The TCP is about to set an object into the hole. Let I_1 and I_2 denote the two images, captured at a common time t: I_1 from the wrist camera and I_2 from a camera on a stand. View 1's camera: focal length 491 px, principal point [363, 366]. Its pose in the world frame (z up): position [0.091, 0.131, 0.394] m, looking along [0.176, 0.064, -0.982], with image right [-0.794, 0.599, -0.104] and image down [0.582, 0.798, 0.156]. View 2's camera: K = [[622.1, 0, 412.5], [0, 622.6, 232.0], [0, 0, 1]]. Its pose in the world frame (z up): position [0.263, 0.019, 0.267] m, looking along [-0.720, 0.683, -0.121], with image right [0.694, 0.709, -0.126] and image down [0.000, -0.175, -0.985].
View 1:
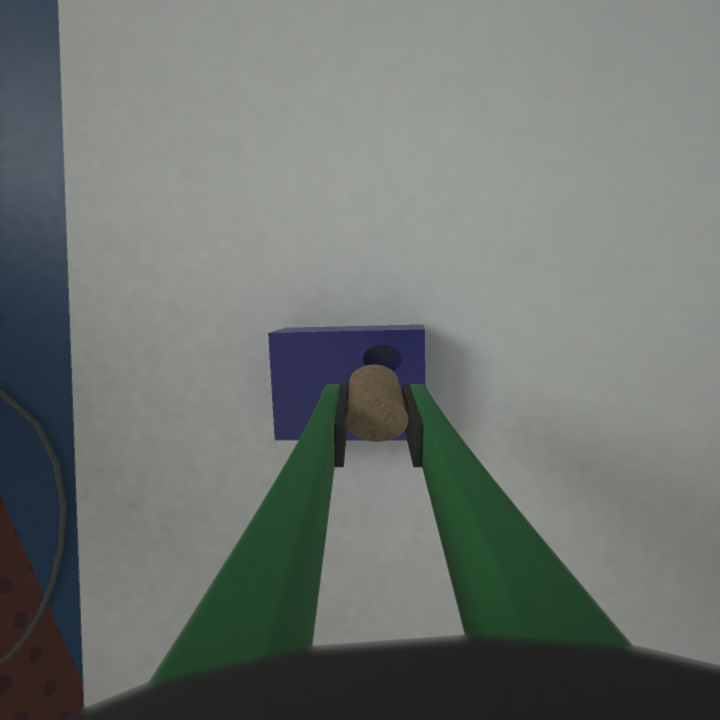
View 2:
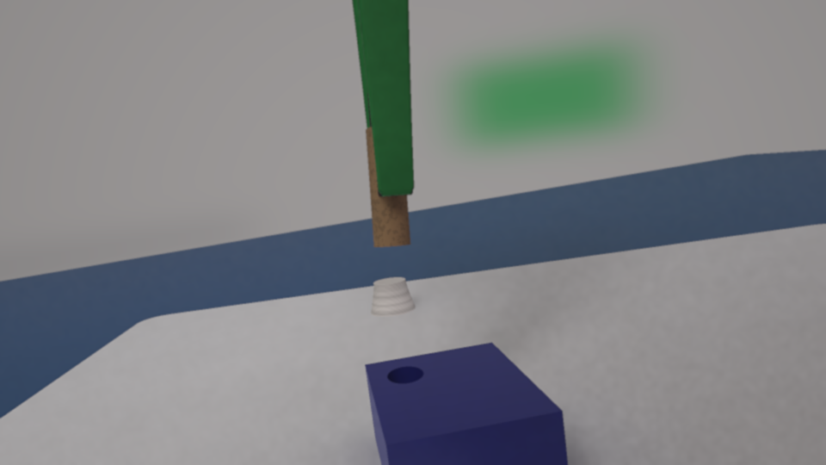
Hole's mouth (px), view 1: [382, 359]
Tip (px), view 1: [373, 382]
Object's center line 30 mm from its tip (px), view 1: [376, 411]
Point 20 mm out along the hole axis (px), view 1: [378, 367]
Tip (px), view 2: [392, 245]
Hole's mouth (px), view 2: [405, 374]
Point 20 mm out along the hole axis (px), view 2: [397, 314]
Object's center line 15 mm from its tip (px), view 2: [388, 197]
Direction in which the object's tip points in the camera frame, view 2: [0.07, 1.00, 0.01]
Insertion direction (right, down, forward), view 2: [0.13, 0.98, 0.12]
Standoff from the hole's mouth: 4.19 cm
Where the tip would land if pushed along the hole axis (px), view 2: [409, 374]
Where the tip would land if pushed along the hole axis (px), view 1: [382, 362]

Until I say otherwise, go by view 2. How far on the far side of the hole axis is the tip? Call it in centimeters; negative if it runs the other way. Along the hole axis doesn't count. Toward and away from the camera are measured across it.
0.01

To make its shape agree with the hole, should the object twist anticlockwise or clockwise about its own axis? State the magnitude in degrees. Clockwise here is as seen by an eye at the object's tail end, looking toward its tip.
Anticlockwise, 2°

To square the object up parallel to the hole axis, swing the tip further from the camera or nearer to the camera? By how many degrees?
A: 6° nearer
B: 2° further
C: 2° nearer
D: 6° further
D

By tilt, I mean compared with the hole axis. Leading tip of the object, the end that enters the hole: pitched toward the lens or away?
Toward the lens

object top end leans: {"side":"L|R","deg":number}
{"side":"R","deg":3}

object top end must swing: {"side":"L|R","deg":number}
{"side":"L","deg":3}

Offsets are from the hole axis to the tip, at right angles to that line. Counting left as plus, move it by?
1.3 mm

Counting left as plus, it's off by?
-1.3 mm
